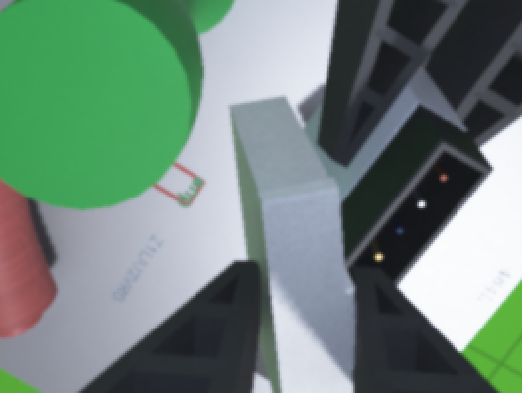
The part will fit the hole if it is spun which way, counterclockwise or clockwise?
clockwise

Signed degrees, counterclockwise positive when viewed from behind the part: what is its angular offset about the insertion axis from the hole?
+39

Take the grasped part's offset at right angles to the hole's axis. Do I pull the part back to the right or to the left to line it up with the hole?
right

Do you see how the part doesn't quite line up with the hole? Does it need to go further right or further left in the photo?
It needs to go further right.

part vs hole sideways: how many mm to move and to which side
17 mm, right

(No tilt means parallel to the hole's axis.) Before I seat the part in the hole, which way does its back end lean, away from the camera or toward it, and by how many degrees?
Toward the camera, by 2 degrees.

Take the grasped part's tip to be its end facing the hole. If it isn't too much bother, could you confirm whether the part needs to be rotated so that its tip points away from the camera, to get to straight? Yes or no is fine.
No

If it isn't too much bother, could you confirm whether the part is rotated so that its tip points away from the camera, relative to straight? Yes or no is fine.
Yes

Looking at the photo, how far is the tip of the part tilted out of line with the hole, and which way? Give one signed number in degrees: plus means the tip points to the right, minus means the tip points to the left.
-6°

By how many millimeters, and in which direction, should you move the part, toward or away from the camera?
16 mm away from the camera

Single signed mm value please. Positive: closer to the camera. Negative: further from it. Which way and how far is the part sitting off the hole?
16

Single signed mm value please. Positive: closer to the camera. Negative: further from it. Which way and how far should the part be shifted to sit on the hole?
-16

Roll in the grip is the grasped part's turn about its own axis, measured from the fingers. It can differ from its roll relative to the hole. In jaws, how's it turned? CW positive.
-6°

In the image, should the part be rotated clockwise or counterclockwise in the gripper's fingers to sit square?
clockwise

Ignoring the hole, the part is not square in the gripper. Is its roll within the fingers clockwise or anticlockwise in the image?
Anticlockwise
